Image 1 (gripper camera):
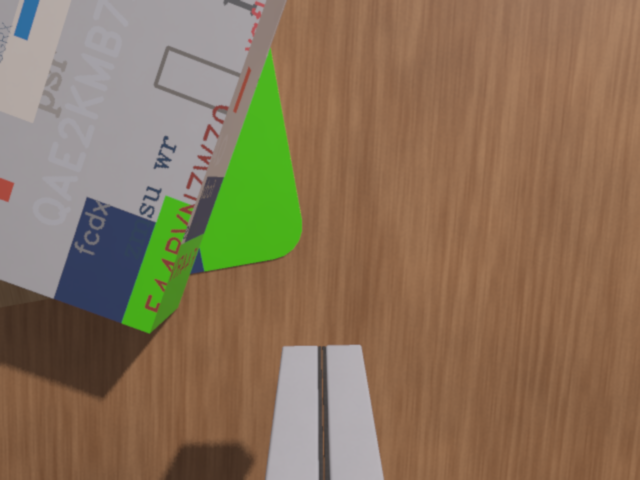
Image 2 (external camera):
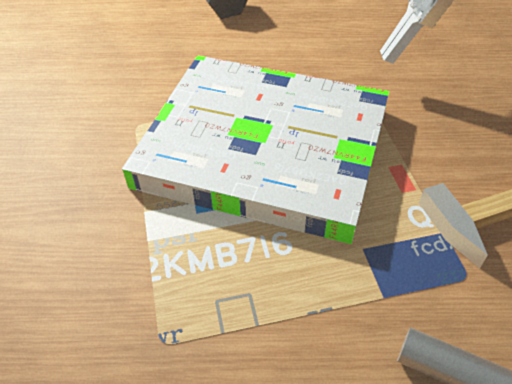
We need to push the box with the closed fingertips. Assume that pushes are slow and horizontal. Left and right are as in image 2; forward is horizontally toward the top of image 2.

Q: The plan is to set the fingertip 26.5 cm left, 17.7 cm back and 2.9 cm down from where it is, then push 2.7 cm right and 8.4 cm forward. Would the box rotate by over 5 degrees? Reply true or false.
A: true
